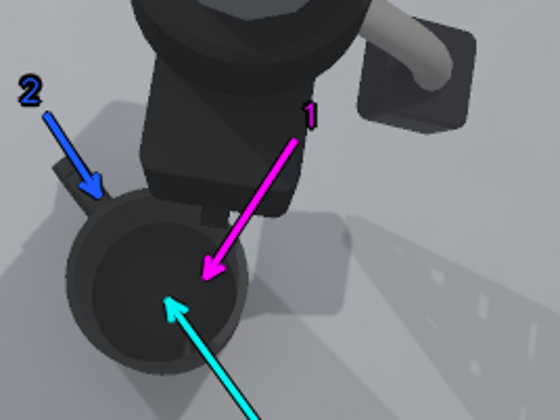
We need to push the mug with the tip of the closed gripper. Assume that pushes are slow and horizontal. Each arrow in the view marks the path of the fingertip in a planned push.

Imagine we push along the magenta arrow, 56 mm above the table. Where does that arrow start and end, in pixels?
From (294, 141) to (206, 277)

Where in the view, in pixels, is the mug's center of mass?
(152, 276)

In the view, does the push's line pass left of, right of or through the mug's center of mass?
Right of it

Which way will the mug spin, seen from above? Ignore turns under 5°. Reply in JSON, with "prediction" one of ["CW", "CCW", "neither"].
{"prediction": "CW"}
